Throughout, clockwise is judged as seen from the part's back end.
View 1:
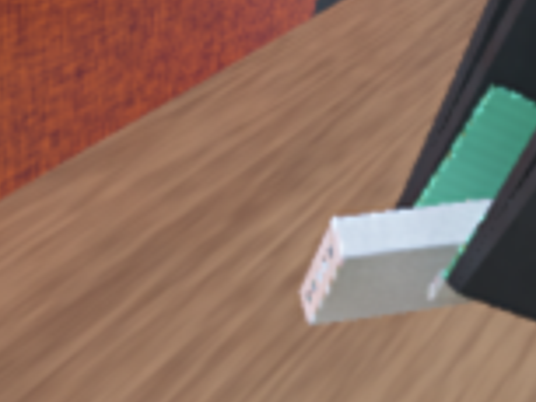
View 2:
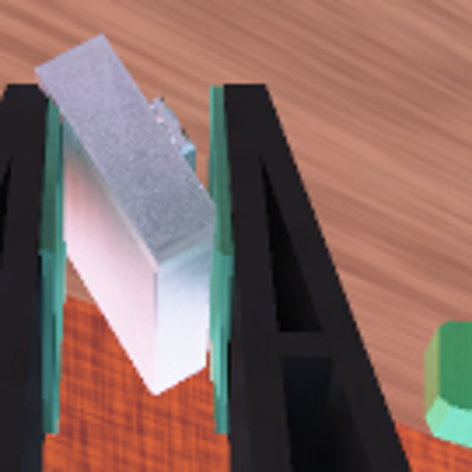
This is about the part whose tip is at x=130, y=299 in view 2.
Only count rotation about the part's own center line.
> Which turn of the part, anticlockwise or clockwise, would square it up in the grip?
Clockwise
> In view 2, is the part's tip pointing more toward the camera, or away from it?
Away
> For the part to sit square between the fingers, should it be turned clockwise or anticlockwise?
Clockwise
